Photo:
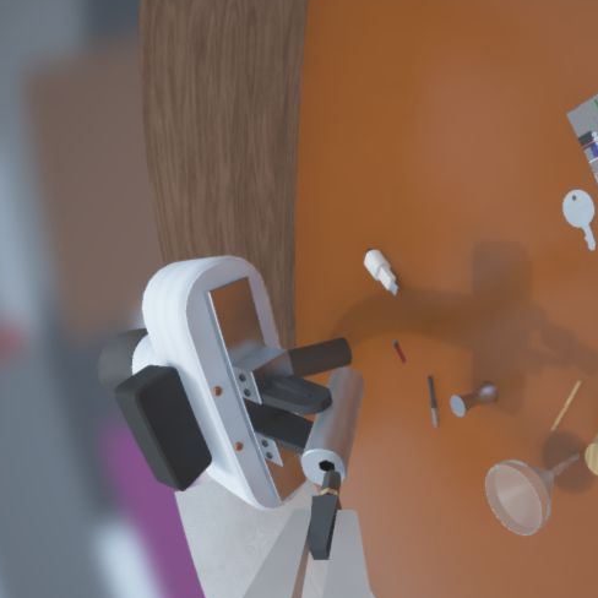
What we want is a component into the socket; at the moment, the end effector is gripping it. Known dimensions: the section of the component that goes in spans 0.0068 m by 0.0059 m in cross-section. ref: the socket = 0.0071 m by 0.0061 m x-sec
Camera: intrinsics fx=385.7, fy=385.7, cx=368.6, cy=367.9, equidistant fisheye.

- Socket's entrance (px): [326, 466]
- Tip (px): [333, 475]
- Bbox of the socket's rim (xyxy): [318, 460, 335, 472]
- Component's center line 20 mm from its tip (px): [326, 515]
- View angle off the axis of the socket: 46.8 degrees
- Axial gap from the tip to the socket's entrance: 4 mm
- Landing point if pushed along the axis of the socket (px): [334, 468]
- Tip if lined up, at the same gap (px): [324, 473]

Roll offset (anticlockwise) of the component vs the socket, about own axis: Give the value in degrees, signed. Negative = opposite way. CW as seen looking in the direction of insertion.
4.3

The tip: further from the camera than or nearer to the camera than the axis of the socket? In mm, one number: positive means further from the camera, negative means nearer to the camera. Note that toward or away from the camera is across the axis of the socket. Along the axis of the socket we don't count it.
0

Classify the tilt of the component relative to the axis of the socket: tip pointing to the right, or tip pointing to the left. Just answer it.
Left

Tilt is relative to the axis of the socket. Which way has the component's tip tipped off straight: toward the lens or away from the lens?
Away from the lens, by 4.2°.

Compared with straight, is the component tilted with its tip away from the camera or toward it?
It's tilted with its tip away from the camera.
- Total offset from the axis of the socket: 3 mm
